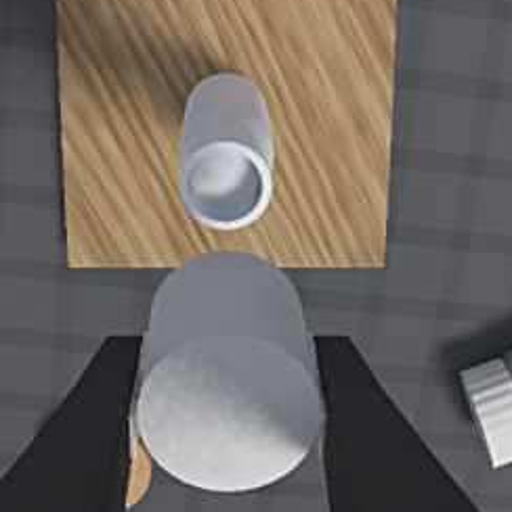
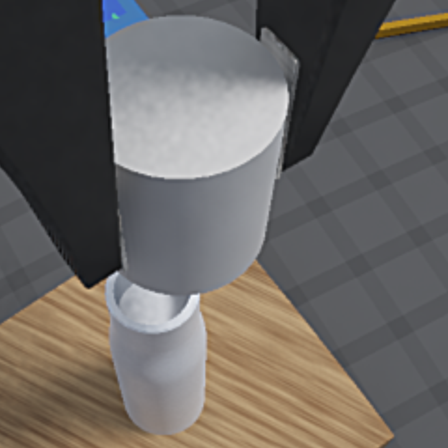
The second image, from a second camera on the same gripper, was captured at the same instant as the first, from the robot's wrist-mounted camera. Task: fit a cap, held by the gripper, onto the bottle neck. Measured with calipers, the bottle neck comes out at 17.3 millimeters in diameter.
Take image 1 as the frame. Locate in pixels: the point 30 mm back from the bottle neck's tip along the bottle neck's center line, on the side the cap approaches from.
(224, 241)
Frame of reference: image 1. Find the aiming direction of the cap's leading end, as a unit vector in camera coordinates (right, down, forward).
[0.00, -0.34, 0.94]
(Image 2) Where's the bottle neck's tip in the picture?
(152, 289)
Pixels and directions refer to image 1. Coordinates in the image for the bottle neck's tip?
(225, 186)
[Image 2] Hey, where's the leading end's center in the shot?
(181, 221)
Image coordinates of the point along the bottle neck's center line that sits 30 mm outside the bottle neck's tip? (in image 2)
(143, 205)
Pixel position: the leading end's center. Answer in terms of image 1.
(226, 320)
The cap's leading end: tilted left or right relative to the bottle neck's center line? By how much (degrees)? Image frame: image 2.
1 degree left
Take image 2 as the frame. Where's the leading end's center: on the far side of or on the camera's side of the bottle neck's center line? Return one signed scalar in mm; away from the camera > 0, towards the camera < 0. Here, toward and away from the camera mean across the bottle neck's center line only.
-8.1
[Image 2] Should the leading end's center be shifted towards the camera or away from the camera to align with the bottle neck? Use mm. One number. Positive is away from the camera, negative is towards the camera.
+8.1
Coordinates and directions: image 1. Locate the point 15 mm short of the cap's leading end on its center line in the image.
(227, 365)
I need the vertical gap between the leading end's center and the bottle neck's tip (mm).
38.7
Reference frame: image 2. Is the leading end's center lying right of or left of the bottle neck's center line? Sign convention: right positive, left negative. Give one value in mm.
+5.3
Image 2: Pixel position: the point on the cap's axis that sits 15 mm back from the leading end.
(180, 161)
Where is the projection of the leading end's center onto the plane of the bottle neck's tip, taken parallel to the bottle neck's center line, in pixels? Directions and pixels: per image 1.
(227, 235)
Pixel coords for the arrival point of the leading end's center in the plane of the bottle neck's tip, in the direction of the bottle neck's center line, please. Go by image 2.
(184, 327)
